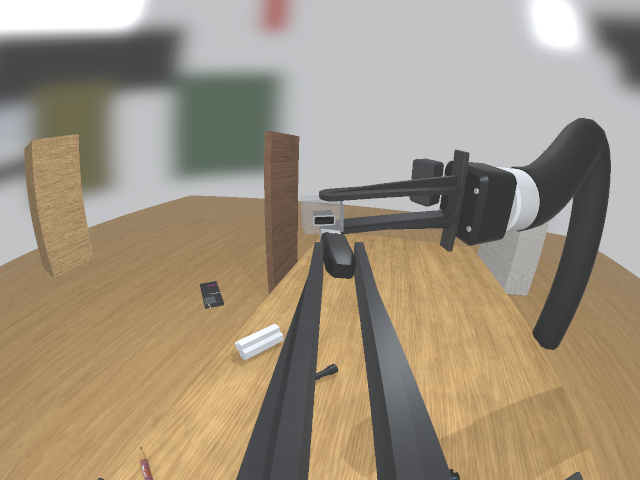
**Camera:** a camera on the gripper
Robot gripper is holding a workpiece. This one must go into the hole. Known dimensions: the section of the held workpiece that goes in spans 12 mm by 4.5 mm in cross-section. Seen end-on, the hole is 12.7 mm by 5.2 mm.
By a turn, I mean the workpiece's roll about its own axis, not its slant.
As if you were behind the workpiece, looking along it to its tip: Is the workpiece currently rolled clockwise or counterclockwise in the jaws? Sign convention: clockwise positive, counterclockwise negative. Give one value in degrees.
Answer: 11
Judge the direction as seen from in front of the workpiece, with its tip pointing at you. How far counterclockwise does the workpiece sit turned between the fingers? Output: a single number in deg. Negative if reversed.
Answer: 11
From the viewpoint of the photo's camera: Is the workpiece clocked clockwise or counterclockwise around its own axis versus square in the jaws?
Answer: clockwise
